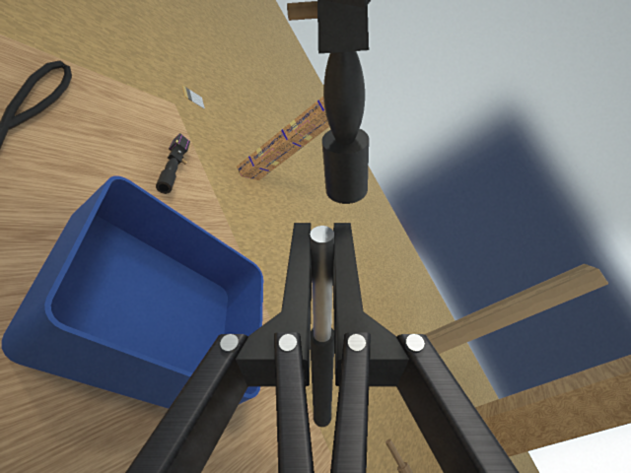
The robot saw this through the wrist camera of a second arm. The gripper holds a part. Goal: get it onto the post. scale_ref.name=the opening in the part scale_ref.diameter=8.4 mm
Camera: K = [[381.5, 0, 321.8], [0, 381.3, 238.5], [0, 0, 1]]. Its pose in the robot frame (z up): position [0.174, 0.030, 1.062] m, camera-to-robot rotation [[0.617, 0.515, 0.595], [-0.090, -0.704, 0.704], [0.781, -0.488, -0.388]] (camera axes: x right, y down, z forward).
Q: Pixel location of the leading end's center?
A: (346, 190)

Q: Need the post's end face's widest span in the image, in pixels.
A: 24 px

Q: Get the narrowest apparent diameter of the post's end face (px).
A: 17 px

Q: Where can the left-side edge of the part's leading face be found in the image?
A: (325, 190)

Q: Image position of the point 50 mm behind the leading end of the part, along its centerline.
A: (342, 17)

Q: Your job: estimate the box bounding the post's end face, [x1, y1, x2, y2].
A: [310, 225, 334, 242]

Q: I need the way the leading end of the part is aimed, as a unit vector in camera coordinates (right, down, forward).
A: [0.07, 0.65, 0.75]

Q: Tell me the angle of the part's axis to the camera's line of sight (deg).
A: 48 deg

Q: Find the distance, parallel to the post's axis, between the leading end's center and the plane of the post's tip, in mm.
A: 11.3 mm

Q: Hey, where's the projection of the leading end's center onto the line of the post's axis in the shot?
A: (322, 206)

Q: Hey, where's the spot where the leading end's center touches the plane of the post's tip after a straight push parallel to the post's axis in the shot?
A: (345, 216)

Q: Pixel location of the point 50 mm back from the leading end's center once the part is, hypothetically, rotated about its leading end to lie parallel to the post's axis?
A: (356, 11)

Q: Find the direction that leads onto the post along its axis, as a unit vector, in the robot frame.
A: [0.78, 0.00, -0.62]

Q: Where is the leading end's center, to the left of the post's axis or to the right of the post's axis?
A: right

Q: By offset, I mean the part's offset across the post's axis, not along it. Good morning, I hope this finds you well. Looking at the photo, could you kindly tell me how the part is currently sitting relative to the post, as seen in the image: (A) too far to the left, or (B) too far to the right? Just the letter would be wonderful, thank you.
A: B

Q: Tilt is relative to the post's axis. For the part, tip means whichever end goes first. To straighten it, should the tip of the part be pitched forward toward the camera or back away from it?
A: The tip should be pitched forward toward the camera.

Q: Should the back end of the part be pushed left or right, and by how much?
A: Right, 4°

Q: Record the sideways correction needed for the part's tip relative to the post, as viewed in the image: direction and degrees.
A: Left, 4°

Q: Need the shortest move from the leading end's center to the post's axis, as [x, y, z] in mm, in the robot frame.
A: [-5.2, -7.5, -6.6]

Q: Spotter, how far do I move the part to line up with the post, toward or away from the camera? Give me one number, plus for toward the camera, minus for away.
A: +8.5 mm

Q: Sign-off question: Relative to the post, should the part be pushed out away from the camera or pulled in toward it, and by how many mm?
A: In toward the camera, 8.5 mm

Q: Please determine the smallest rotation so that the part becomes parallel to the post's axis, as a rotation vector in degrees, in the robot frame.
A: [-2, 4, -3]
